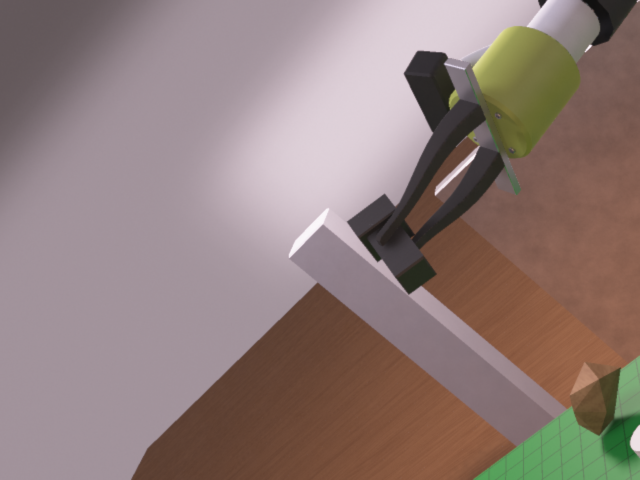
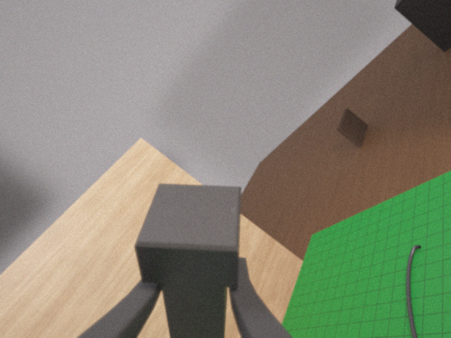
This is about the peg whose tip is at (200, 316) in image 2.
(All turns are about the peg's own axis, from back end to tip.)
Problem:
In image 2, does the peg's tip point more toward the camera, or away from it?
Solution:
Away

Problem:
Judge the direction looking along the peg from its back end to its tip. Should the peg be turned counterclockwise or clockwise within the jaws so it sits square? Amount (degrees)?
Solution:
Counterclockwise, 4 degrees

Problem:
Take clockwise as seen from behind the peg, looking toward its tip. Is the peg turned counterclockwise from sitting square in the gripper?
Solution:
No

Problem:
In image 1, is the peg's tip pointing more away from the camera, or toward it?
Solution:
Toward
